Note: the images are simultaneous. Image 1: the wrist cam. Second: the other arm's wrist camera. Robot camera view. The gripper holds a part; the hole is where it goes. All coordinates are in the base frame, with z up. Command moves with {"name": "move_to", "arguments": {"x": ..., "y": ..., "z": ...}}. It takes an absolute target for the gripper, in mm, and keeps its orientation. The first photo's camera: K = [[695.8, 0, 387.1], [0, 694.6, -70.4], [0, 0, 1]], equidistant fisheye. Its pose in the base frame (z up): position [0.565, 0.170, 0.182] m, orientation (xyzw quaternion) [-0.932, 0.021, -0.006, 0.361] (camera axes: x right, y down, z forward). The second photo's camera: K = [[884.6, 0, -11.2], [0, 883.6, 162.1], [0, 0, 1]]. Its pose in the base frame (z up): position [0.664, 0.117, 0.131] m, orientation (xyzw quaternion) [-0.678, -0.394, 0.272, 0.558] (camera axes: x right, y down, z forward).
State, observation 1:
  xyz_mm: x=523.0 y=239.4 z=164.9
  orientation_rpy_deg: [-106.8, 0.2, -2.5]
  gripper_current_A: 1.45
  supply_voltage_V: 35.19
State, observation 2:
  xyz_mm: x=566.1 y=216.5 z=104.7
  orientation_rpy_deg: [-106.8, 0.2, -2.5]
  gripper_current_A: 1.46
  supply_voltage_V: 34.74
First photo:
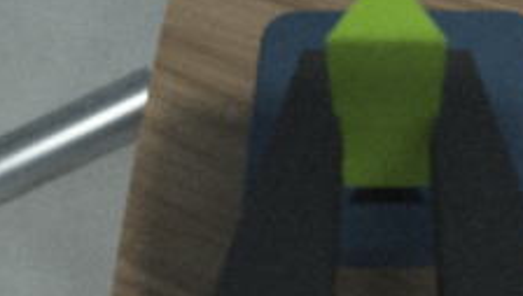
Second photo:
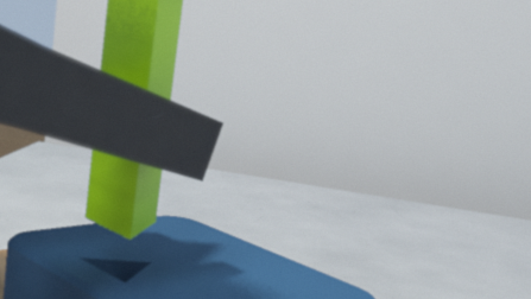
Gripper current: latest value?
1.46 A

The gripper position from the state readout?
x=566.1 y=216.5 z=104.7

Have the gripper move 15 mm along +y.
{"name": "move_to", "arguments": {"x": 566.1, "y": 231.5, "z": 104.7}}

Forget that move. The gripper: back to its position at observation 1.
{"name": "move_to", "arguments": {"x": 523.0, "y": 239.4, "z": 164.9}}
